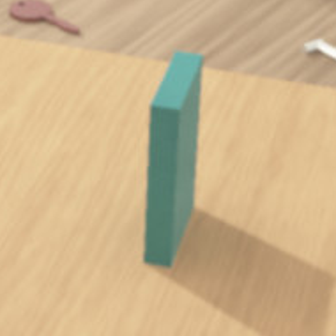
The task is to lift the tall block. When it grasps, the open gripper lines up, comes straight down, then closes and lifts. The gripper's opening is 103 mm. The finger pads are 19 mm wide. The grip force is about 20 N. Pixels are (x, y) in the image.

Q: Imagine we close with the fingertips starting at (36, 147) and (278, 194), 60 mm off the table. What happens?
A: The fingers miss it, and close on air.
